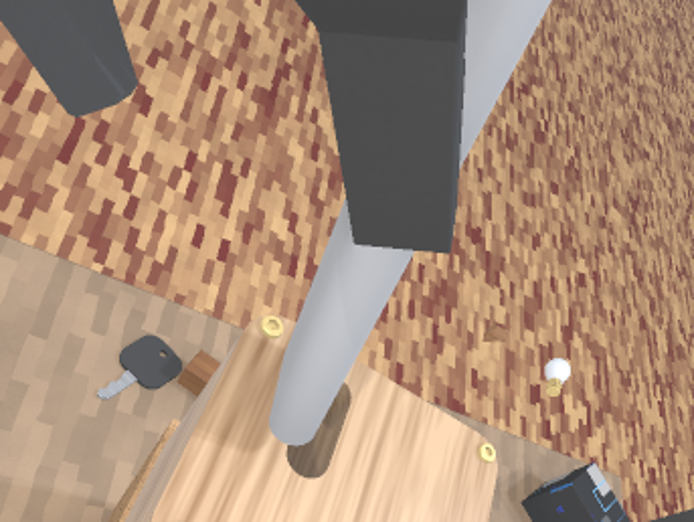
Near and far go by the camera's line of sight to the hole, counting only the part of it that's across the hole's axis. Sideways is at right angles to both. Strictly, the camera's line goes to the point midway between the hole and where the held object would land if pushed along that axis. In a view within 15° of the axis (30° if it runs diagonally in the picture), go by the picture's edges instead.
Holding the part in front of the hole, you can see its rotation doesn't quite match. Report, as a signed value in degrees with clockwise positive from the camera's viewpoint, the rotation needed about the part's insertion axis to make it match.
+8 degrees
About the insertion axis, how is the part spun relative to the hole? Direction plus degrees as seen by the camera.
CCW 8°
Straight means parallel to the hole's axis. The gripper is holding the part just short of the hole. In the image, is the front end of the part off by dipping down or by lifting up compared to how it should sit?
down
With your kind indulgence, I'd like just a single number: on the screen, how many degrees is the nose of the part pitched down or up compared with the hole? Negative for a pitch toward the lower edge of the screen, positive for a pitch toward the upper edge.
-12°
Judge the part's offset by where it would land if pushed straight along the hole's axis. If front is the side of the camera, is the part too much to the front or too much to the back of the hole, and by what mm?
Too much to the front, 3.0 mm.
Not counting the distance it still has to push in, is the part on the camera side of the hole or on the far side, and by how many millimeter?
On the camera side, 3.0 mm.
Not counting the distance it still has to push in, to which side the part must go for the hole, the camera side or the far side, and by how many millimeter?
To the far side, 3.0 mm.
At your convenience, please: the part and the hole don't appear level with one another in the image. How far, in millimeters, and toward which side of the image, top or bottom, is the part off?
Toward the top, 8.8 mm
